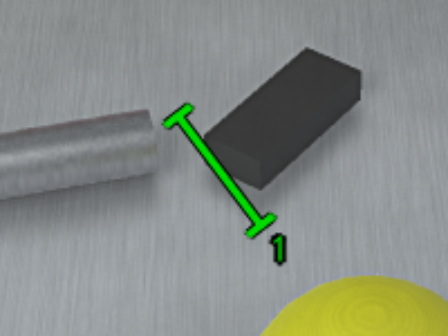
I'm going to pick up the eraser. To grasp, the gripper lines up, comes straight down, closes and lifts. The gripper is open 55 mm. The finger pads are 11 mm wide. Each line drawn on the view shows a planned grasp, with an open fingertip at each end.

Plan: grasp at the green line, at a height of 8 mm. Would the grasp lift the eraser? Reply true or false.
false
